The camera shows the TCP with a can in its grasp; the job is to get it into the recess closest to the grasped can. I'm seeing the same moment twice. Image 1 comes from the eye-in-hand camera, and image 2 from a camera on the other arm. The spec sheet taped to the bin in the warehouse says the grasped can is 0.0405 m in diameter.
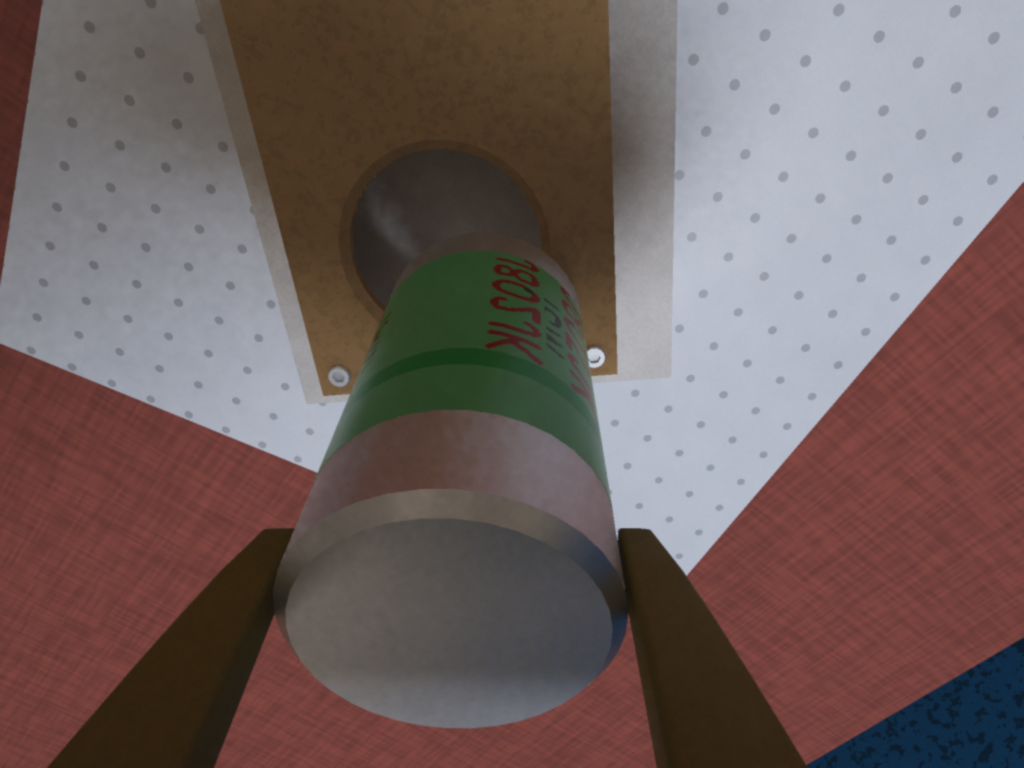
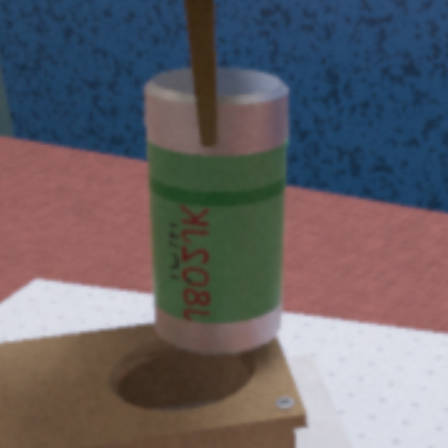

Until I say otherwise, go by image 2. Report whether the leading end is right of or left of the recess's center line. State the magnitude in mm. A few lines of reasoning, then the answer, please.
Leading end at (218, 328), recess at (182, 370)
Gap along the axis ≈ 9.1 mm
Pushed straight in, it lands at (220, 352)
Its miss has a component of 39.9 px right
Scale that way ≈ 3.14 px/mm
Offset = 39.9 / 3.14 = 12.7 mm
So: right, 12.7 mm
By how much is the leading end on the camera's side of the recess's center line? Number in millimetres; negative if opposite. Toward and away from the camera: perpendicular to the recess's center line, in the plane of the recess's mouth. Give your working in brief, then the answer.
Image 2: leading end at (218, 328), recess at (182, 370)
Image 1: leading end at (485, 320), recess at (444, 251)
Let g be the gap along the axis, d the offset away from image 2's camera, and s the offset to the right in image 2
s ≈ 12.7 mm
In image 2 it looks 12.1 mm out along the axis: 0.87 g + 0.5 d - 0.01 s = 12.1
In image 1 it looks 13.6 mm across the axis (right is positive): 0.89 d + 0.46 s = 13.6
Solving: g = 9.0 mm, d = 8.7 mm
So: -8.7
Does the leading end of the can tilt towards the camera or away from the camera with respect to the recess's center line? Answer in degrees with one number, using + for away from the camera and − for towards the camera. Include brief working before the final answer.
If it were straight, the can would be seen about 63° from end-on
It's seen about 63° from end-on
Its rear end leans 63 - 63 = 0°
So: 0
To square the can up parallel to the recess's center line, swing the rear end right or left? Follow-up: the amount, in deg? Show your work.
Leading end at (218, 328)
50 mm back along its center line: (217, 178)
If it were straight, that would be at (203, 178)
The difference has a component of 14.3 px right
At about 3.38 px/mm, that's 14.3 / 3.38 = 4.2 mm
Its rear end leans asin(4.2 / 50) = 5° that way, so its leading end points left
So: left, 5 degrees
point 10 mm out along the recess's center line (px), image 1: (438, 265)
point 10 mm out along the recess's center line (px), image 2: (179, 343)
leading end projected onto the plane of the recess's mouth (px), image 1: (488, 305)
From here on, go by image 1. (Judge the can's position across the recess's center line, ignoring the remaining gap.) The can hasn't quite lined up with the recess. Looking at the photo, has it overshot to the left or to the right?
It has overshot to the right.
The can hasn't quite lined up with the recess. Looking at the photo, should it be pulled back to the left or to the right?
It should be pulled back to the left.
